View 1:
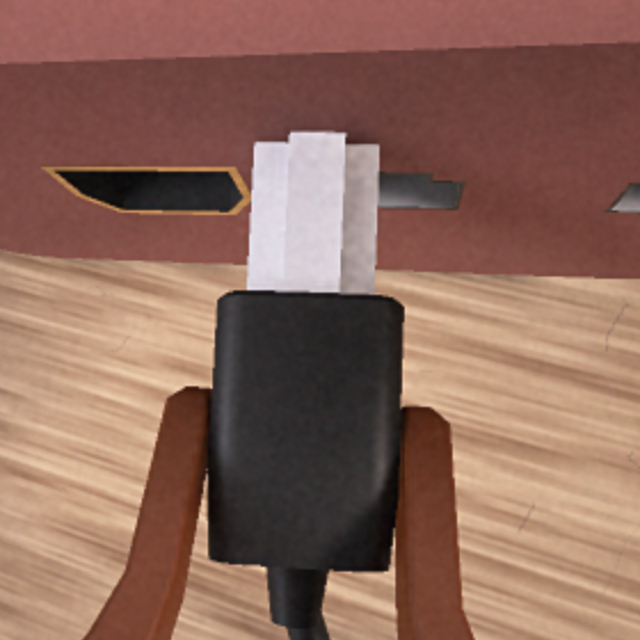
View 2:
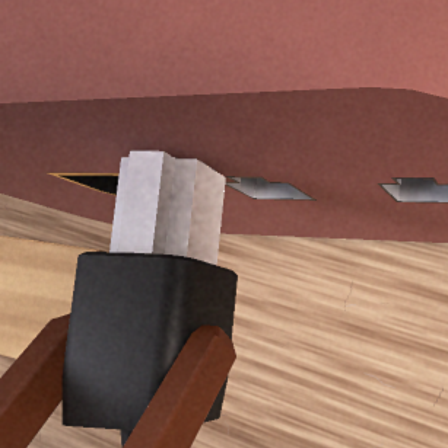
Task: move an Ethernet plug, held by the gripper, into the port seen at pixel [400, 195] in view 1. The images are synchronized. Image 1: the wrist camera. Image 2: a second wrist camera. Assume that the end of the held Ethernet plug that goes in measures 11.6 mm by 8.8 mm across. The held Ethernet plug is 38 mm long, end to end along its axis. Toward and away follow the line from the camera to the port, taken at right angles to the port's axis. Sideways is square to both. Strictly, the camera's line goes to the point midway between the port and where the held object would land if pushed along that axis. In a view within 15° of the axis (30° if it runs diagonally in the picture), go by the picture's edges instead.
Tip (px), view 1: (315, 157)
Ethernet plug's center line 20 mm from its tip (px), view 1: (306, 359)
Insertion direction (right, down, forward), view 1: [0.10, -0.99, 0.07]
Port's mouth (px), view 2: (269, 191)
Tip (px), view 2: (176, 166)
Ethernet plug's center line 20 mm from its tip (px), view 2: (161, 295)
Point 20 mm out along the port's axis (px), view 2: (254, 304)
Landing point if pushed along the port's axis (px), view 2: (176, 164)
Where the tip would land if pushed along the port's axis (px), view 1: (315, 152)

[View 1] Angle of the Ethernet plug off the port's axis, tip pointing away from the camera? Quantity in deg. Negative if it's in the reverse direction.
0

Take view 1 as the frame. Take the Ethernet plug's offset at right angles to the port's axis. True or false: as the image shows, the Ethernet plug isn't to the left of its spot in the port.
False

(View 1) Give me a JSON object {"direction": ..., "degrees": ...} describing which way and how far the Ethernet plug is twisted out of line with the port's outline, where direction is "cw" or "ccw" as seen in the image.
{"direction": "cw", "degrees": 9}

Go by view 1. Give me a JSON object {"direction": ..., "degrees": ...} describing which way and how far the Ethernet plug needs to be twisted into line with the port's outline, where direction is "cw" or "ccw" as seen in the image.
{"direction": "ccw", "degrees": 9}

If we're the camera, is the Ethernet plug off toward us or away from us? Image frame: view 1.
toward us

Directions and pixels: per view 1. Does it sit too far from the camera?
No.

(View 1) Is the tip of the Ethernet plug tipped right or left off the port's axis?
Left
